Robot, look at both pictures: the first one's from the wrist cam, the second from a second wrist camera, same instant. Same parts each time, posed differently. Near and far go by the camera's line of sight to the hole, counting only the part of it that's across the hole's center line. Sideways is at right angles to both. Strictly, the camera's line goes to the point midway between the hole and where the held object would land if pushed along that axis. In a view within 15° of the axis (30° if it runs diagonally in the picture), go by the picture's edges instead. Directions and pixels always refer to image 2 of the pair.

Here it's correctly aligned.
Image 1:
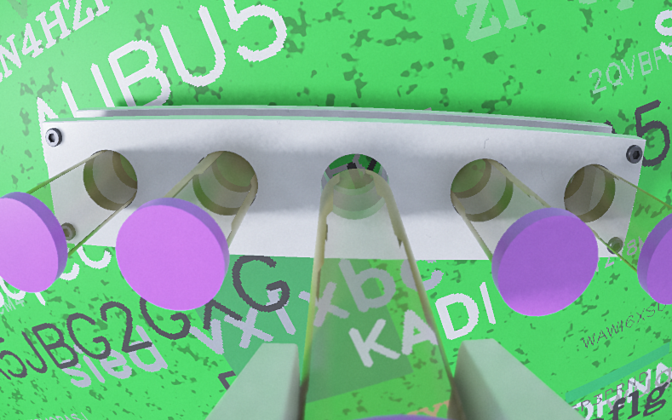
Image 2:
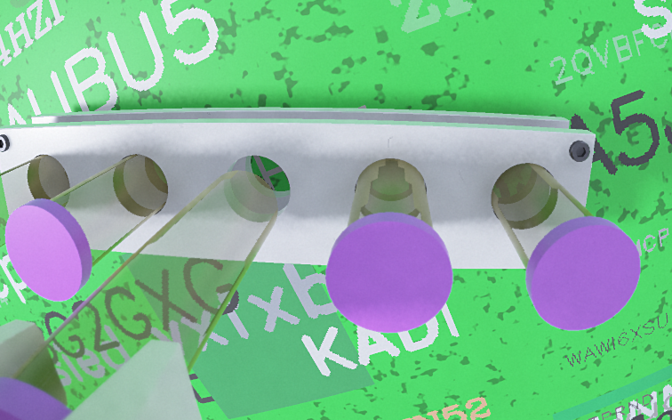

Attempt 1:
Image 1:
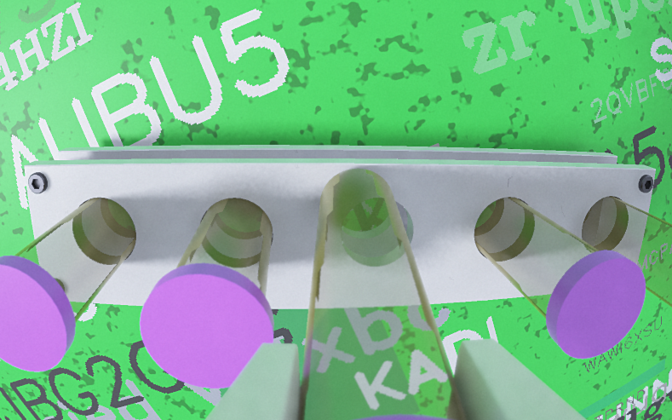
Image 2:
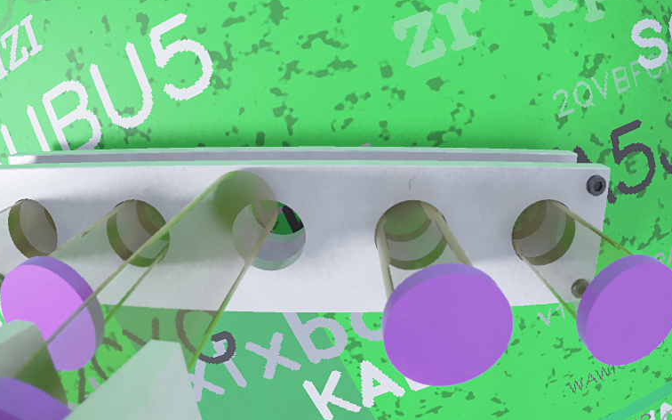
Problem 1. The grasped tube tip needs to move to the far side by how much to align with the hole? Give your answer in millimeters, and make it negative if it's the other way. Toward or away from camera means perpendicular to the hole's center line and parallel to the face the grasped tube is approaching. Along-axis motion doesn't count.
+5.0
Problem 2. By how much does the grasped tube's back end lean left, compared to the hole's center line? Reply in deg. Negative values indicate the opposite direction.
+3.0
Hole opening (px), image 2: [268, 236]
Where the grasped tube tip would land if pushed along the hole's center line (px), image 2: [243, 204]
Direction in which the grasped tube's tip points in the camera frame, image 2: [0.00, -0.31, 0.95]
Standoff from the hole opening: 1.3 mm

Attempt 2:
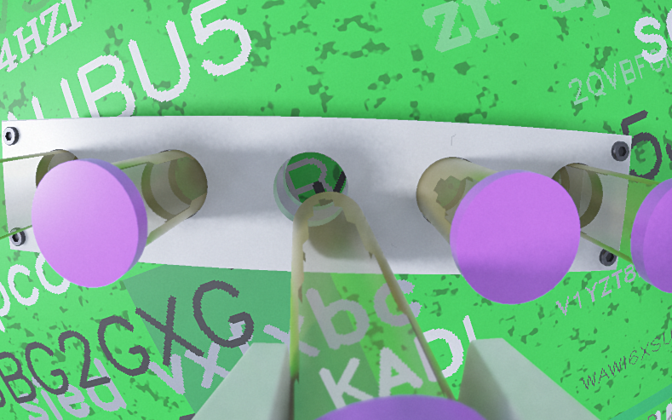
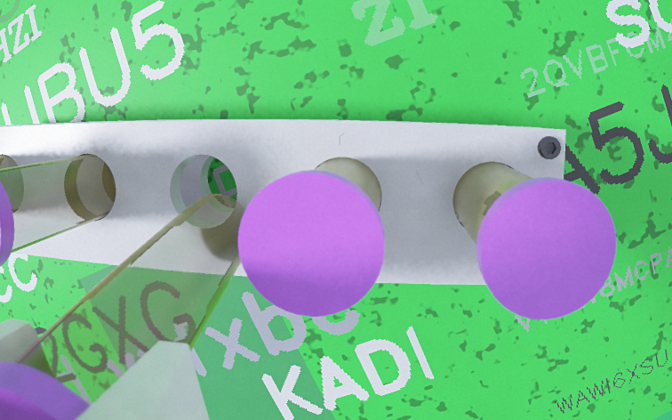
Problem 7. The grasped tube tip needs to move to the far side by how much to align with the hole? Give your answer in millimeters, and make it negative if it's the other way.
+0.3
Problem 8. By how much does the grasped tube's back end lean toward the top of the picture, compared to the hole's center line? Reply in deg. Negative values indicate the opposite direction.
-6.0
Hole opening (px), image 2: [202, 191]
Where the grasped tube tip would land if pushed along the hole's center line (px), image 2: [221, 226]
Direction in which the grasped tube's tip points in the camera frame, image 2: [-0.09, -0.22, 0.97]
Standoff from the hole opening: 2.0 mm

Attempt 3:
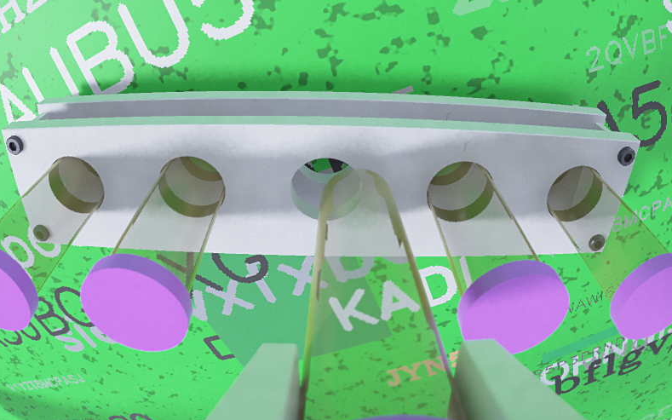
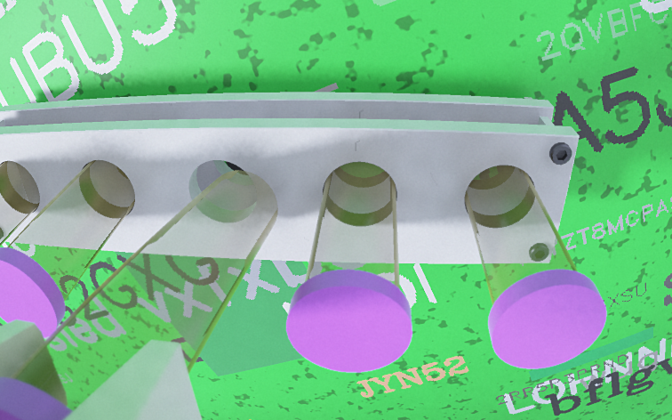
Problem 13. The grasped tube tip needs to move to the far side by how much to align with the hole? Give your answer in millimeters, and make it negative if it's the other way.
+5.4
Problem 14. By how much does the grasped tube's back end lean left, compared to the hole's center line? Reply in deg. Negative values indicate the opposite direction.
+7.1
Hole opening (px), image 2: [222, 192]
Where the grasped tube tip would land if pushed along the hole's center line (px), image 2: [249, 191]
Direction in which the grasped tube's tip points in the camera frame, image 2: [0.00, -0.31, 0.95]
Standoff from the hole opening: 8.3 mm

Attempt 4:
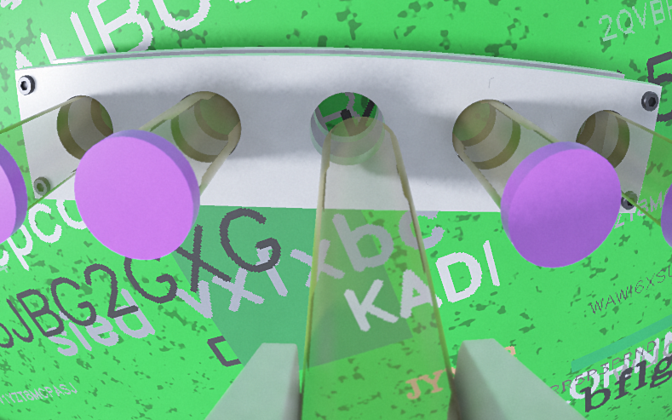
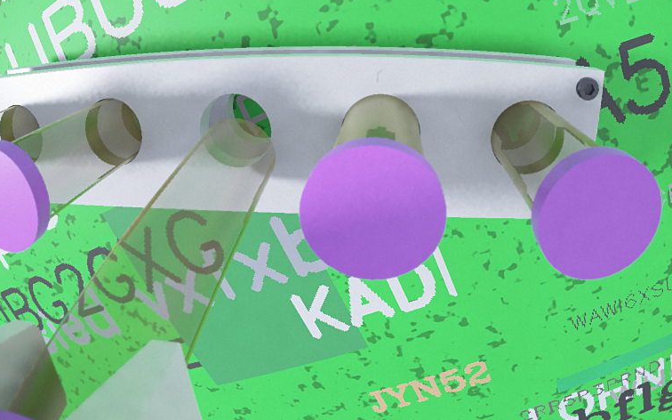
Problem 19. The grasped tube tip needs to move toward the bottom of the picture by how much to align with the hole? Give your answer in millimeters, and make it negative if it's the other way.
-4.1
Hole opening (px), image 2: [234, 131]
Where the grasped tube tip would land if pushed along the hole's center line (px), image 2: [247, 144]
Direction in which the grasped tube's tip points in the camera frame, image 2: [0.01, -0.50, 0.87]
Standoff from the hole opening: 8.4 mm
